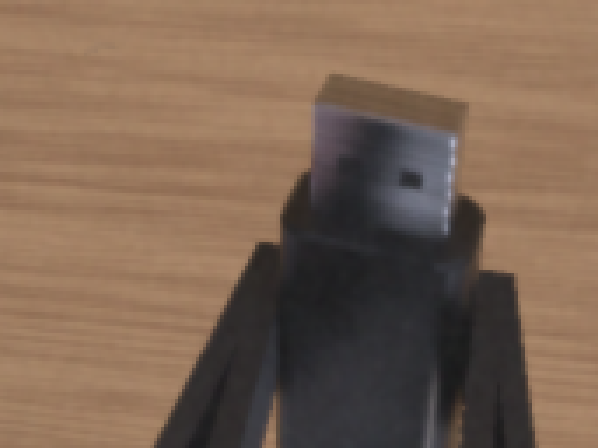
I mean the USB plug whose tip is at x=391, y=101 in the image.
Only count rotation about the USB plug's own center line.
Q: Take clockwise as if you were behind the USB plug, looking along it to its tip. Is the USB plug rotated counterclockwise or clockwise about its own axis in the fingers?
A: Counterclockwise
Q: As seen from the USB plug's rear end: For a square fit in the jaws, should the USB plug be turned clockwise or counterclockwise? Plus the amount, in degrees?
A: 9 degrees clockwise
